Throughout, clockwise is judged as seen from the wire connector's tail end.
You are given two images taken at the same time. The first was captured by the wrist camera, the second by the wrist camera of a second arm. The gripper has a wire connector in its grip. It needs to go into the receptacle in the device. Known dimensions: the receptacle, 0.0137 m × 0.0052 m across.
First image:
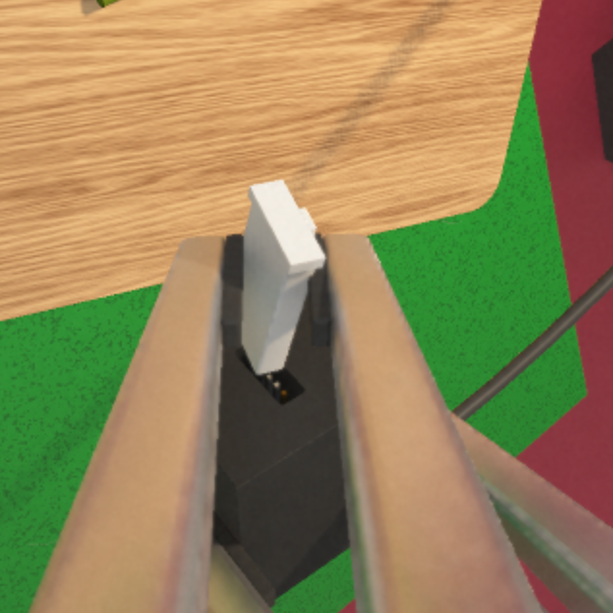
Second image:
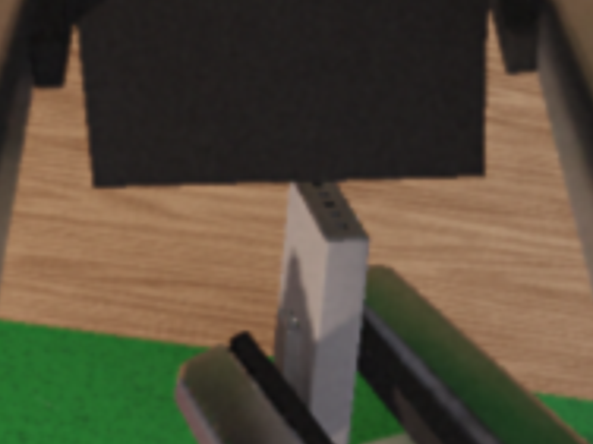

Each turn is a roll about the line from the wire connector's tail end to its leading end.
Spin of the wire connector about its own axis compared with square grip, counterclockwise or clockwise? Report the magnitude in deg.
22° counterclockwise
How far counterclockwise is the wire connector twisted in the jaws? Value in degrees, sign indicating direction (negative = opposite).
22
